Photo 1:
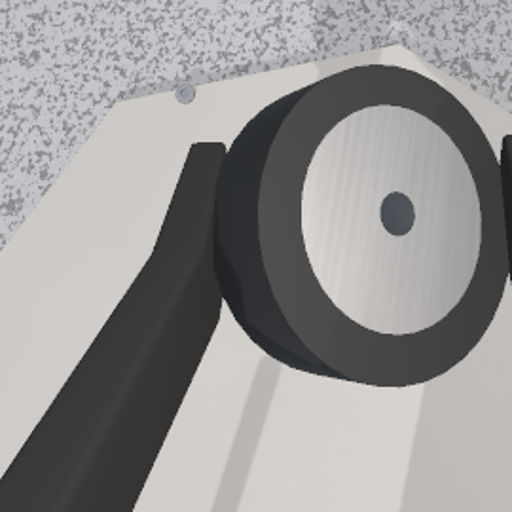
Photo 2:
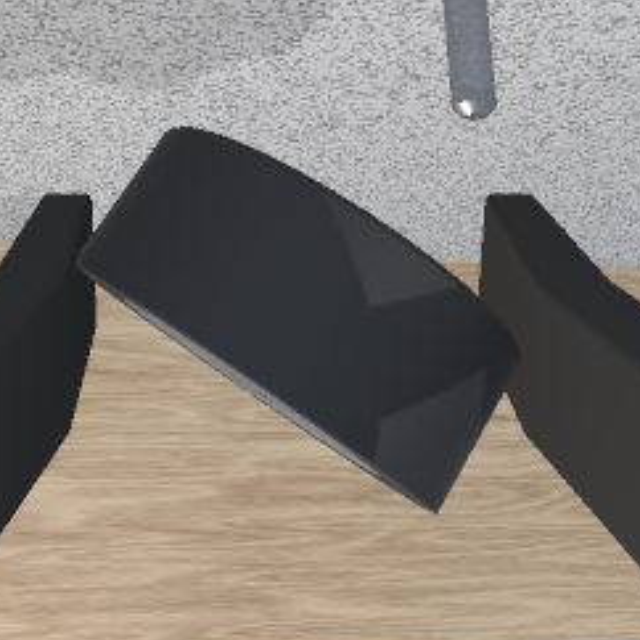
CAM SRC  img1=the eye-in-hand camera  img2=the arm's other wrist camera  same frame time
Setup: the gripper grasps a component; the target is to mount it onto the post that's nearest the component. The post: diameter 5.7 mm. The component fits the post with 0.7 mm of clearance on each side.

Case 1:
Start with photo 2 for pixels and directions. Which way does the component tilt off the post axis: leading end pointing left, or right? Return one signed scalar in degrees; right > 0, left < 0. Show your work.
Leading end at (336, 244)
10 mm back along its center line: (292, 314)
If it were straight, that would be at (339, 328)
The difference has a component of 46.0 px left
At about 8.38 px/mm, that's 46.0 / 8.38 = 5.5 mm
Its back end leans asin(5.5 / 10) = 33° that way, so its leading end points right
Answer: 33
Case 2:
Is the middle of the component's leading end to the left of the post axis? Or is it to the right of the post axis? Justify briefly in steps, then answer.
Leading end at (336, 244), post at (475, 117)
Gap along the axis ≈ 16.1 mm
Pushed straight on, it lands at (331, 119)
Its miss has a component of 143.3 px left
Scale that way ≈ 7.97 px/mm
Offset = 143.3 / 7.97 = 18.0 mm
Answer: Left
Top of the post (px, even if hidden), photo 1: (251, 231)
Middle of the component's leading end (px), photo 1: (336, 222)
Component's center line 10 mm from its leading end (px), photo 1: (365, 218)
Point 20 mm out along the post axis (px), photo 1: (233, 228)
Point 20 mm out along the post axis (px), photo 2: (488, 275)
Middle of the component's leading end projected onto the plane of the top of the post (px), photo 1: (340, 225)
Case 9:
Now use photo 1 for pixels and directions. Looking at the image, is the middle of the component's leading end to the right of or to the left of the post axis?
Right
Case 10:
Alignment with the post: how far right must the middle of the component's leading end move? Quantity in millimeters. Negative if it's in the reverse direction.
-18.1
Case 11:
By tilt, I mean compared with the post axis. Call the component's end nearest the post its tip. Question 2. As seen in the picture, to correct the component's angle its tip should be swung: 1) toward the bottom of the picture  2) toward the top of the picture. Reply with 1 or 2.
2
